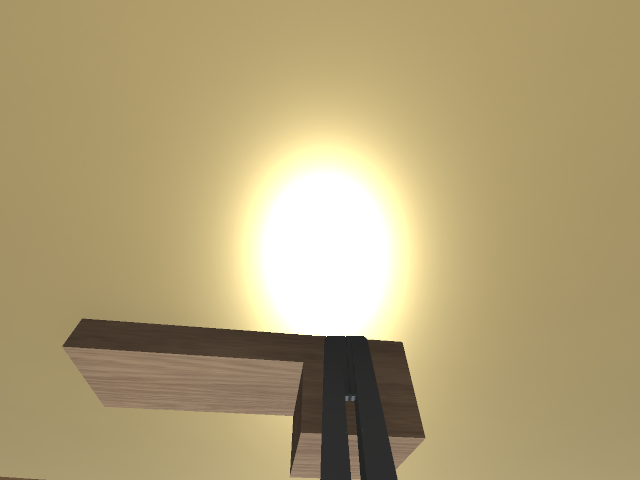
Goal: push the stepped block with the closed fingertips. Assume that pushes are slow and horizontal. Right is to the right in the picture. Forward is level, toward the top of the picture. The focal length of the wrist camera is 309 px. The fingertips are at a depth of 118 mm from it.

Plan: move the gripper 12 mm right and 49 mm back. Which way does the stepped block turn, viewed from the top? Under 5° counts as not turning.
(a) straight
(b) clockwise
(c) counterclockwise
b
